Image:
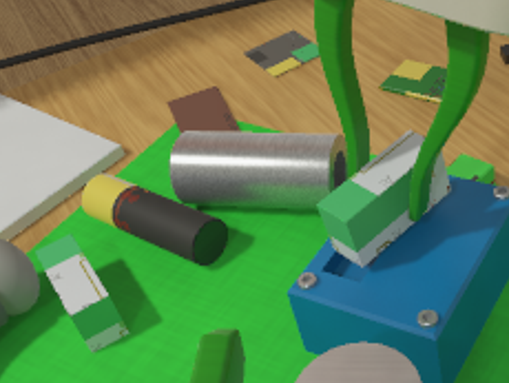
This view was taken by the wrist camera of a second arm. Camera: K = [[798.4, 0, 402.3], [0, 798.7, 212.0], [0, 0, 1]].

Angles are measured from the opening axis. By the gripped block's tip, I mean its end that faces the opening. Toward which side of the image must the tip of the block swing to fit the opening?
Left
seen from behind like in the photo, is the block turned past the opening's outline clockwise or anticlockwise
clockwise
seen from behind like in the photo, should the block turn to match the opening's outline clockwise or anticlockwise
anticlockwise
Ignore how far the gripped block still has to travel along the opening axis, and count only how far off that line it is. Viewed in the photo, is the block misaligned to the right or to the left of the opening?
Right
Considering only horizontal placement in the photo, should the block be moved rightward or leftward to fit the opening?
It should be moved leftward.
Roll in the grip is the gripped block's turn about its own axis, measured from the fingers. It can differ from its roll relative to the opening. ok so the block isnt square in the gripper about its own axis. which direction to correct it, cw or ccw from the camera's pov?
ccw
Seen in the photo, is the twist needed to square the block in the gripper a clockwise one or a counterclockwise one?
It's a counterclockwise twist.
